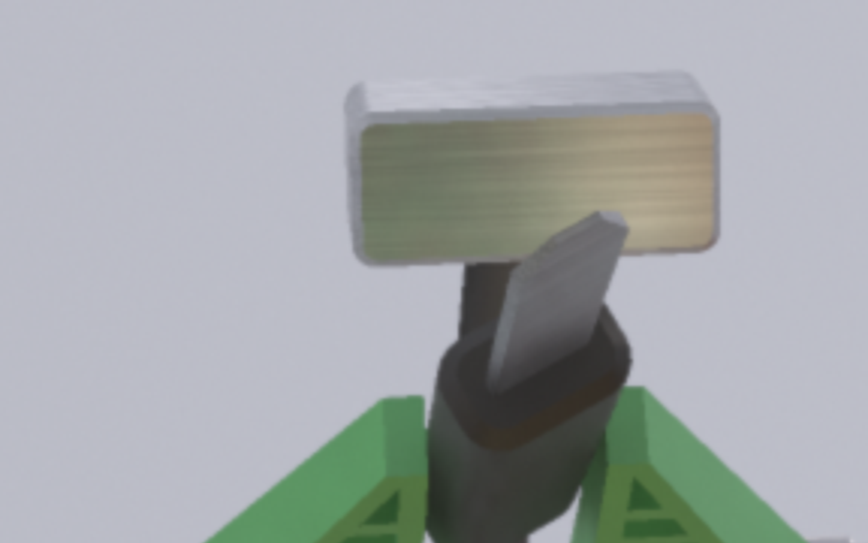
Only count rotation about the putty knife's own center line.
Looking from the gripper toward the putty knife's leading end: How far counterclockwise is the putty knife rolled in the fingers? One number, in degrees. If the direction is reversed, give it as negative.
-27.4
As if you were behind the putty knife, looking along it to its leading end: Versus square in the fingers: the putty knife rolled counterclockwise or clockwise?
Clockwise
